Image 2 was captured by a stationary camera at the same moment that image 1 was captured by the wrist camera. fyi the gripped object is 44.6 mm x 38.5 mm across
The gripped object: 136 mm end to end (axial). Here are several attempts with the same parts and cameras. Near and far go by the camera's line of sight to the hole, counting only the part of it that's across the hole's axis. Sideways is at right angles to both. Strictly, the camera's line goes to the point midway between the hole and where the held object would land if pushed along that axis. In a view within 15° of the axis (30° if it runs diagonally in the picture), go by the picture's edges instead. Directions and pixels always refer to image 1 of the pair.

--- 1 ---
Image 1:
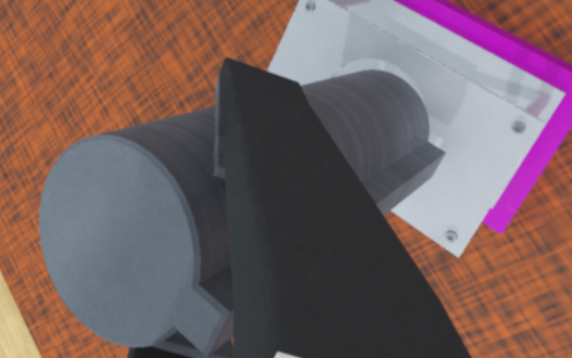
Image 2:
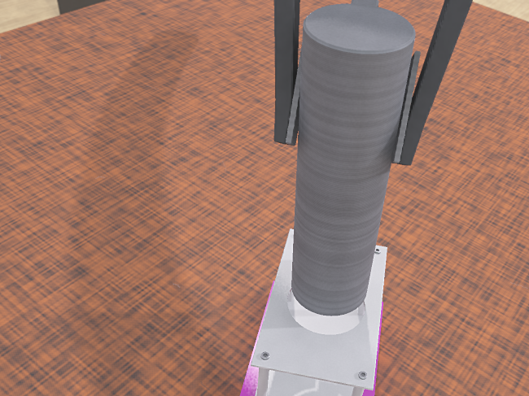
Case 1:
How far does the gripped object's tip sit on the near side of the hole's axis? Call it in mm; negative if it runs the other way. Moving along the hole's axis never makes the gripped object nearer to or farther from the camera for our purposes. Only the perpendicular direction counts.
2.4
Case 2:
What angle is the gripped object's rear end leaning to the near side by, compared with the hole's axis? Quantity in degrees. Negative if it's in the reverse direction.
2
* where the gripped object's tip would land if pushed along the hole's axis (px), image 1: (382, 119)

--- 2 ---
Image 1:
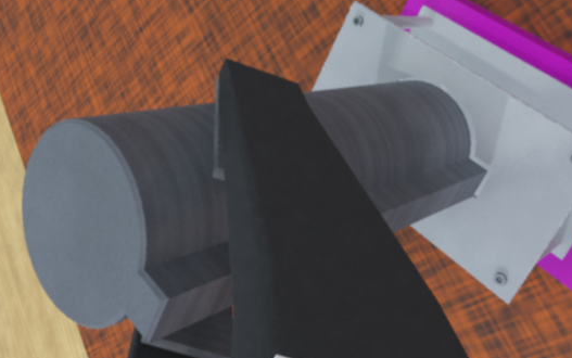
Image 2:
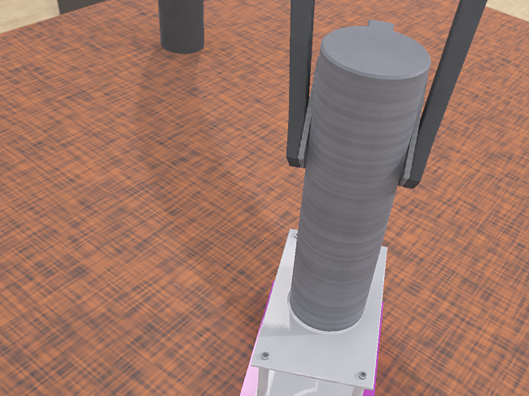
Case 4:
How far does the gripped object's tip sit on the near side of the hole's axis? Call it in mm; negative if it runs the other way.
-0.2
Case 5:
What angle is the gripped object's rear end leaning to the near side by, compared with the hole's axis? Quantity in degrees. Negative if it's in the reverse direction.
0
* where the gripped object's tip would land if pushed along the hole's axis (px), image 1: (417, 136)

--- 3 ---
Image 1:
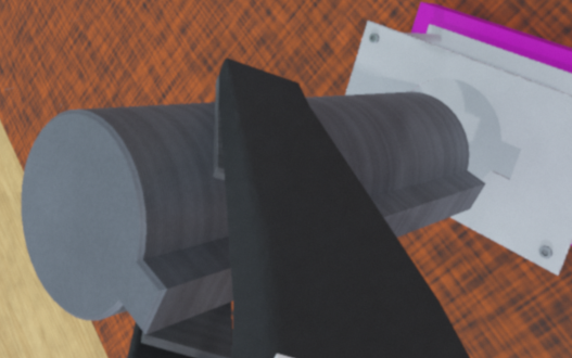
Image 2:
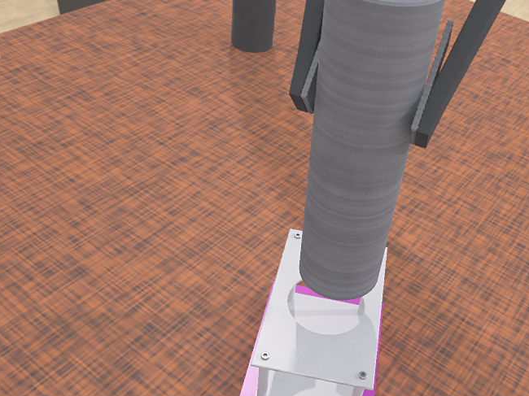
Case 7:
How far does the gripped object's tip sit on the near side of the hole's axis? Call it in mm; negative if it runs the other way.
-1.1
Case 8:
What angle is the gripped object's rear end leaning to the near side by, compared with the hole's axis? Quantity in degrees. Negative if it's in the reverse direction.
1
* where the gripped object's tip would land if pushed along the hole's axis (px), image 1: (445, 141)

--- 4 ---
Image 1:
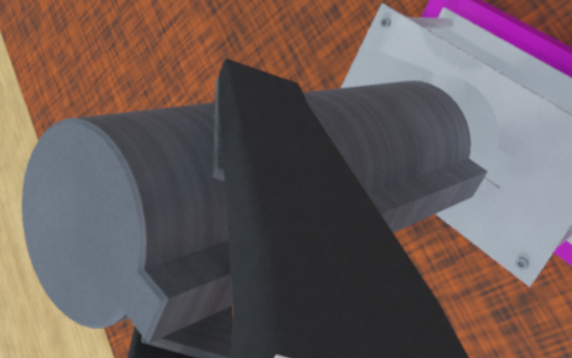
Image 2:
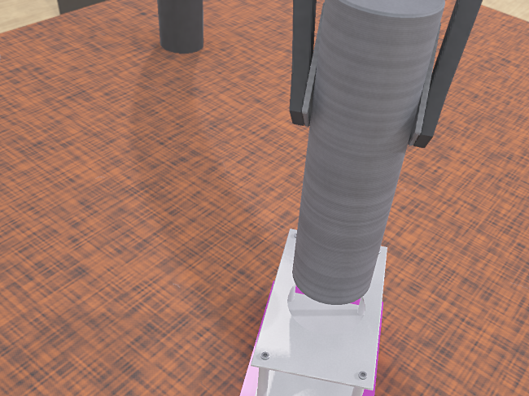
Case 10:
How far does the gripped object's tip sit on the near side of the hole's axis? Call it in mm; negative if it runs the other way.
0.0
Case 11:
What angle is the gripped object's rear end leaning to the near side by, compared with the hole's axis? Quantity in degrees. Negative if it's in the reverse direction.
0
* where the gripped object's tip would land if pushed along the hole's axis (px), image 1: (443, 130)
